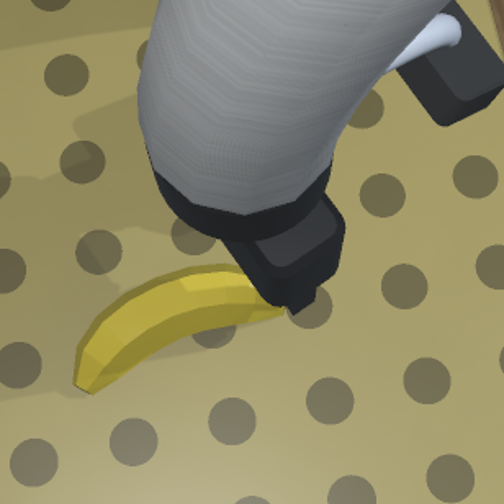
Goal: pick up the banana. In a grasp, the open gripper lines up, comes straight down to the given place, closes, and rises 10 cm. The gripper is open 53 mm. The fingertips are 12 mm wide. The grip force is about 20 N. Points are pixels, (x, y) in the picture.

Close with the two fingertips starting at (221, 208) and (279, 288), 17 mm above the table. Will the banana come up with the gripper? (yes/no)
no
